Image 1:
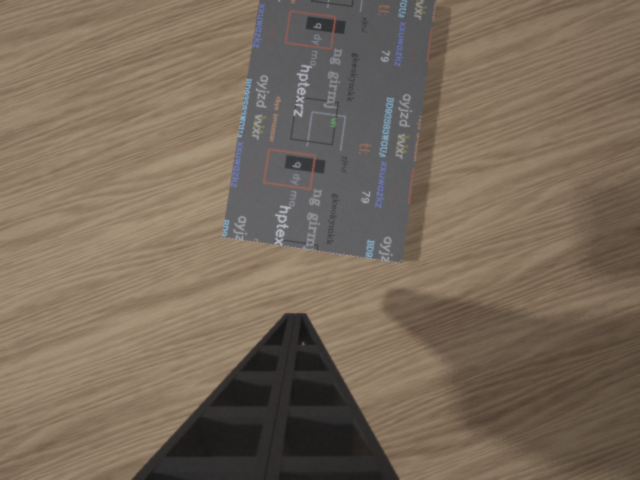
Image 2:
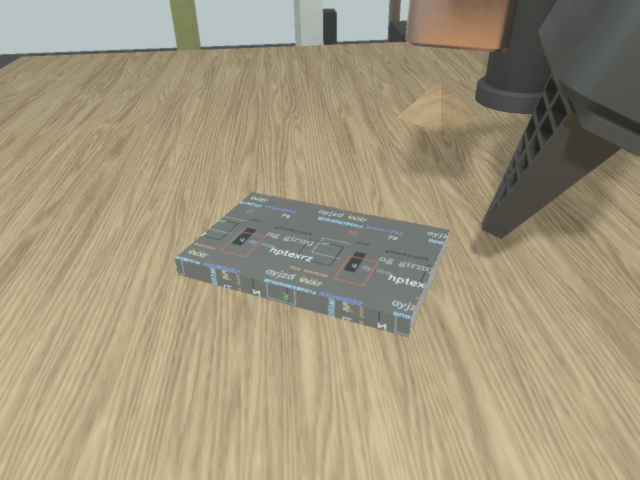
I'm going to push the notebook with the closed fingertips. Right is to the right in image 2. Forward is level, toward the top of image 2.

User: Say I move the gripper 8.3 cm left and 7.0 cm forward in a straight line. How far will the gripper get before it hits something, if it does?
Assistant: All the way
